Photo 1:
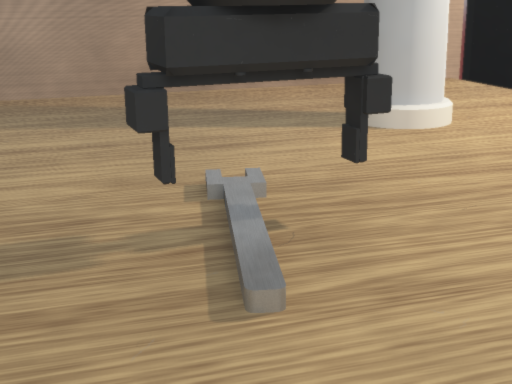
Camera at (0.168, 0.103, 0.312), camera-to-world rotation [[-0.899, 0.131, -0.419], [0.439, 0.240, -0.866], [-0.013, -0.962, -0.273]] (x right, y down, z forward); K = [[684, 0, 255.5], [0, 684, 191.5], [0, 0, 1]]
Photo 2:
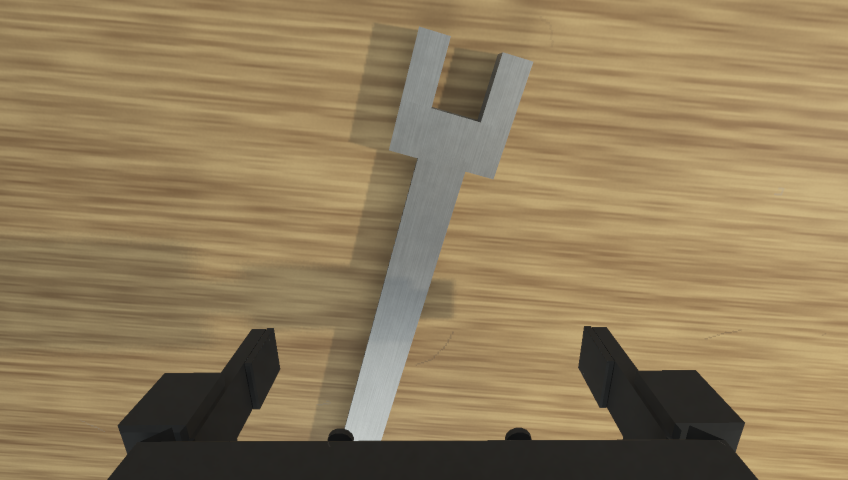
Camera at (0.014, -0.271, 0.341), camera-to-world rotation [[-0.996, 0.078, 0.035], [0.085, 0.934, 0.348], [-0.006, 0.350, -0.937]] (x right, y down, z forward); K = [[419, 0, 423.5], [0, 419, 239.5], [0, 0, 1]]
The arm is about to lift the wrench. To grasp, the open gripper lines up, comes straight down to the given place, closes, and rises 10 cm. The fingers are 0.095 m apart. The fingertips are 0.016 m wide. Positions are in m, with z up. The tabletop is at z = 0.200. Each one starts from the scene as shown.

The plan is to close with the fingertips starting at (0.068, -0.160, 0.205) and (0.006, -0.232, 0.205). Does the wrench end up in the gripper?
No

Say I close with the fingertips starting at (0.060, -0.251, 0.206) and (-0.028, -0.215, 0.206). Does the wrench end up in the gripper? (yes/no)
yes

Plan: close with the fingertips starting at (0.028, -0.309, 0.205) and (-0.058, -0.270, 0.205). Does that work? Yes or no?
No

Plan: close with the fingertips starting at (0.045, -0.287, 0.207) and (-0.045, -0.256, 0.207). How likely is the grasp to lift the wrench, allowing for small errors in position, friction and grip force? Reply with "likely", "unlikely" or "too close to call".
too close to call
